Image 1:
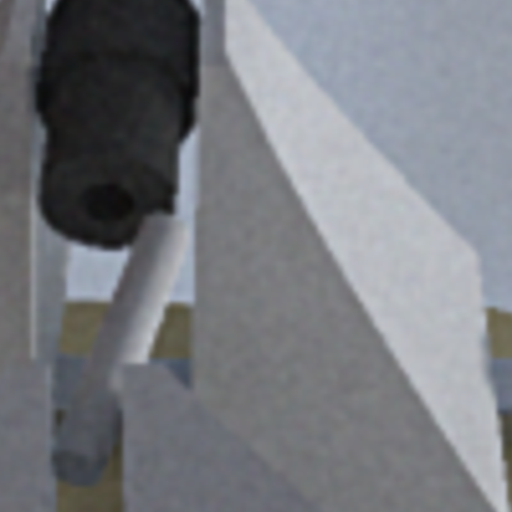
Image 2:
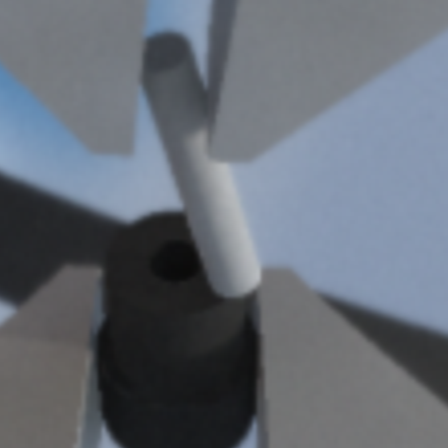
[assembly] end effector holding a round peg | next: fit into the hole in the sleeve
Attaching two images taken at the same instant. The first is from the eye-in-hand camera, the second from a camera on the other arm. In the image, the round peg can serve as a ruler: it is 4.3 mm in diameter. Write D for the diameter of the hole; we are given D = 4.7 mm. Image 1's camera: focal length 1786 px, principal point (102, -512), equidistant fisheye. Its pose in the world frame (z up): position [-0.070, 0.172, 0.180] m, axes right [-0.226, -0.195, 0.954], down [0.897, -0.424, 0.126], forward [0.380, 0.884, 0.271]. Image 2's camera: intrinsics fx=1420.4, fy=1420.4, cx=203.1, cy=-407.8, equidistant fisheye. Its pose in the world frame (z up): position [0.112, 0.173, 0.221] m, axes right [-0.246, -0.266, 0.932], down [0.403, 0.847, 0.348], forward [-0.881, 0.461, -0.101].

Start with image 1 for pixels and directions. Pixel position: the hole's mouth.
(106, 203)
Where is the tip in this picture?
(165, 231)
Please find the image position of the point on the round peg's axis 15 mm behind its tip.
(117, 358)
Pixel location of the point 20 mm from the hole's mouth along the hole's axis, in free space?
(87, 382)
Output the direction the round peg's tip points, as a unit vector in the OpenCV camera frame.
[0.28, -0.36, 0.89]
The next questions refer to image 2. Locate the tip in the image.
(235, 276)
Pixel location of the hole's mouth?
(175, 260)
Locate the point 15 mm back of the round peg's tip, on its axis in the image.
(196, 160)
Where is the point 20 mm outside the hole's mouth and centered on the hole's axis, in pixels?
(171, 98)
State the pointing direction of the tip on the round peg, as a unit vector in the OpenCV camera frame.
[0.21, 0.89, 0.40]
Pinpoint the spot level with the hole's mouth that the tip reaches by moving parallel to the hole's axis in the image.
(235, 282)
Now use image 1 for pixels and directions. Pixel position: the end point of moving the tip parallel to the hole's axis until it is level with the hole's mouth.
(166, 224)
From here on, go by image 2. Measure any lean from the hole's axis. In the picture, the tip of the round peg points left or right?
right
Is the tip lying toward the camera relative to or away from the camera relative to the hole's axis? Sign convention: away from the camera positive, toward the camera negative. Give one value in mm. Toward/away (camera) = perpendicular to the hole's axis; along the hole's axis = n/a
-2
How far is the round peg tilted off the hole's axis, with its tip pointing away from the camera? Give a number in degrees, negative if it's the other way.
0
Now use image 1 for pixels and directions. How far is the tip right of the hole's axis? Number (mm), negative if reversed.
5
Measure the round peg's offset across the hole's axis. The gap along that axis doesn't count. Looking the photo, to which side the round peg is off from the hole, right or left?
Right
